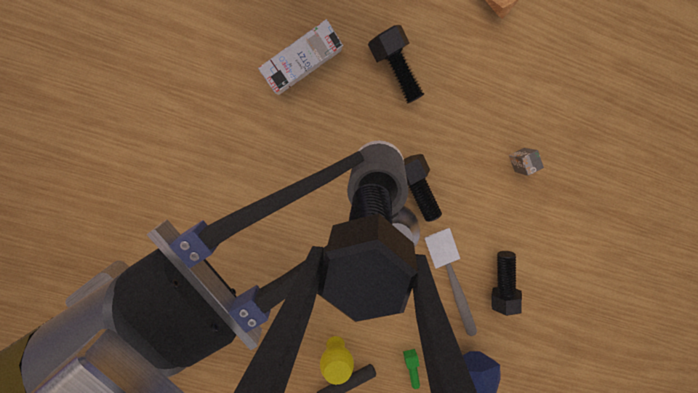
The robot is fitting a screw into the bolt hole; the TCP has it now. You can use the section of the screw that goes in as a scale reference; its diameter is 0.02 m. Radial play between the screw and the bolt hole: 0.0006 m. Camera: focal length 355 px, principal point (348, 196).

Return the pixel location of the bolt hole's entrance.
(377, 191)
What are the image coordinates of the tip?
(372, 200)
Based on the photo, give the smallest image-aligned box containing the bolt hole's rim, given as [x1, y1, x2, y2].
[357, 173, 397, 209]
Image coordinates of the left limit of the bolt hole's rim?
(357, 190)
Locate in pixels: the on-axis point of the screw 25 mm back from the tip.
(370, 224)
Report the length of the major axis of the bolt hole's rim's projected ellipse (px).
40
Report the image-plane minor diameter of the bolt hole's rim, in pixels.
36
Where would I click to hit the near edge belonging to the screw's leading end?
(372, 183)
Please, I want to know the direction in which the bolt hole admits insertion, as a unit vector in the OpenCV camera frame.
[0.09, -0.42, 0.90]
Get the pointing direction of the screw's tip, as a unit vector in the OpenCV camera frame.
[0.09, -0.42, 0.90]
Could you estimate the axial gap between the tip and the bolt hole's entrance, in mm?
7.9
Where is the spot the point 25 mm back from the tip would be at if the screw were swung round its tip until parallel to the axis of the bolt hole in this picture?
(370, 224)
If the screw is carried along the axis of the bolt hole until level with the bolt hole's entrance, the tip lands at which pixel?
(372, 193)
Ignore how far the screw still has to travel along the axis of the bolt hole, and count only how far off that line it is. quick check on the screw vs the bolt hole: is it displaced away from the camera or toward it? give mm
away from the camera, 1.2 mm
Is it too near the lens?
No
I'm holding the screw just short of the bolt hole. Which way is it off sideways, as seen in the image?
Left.
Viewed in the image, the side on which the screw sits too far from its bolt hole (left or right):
Left
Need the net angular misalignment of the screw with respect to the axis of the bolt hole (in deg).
0
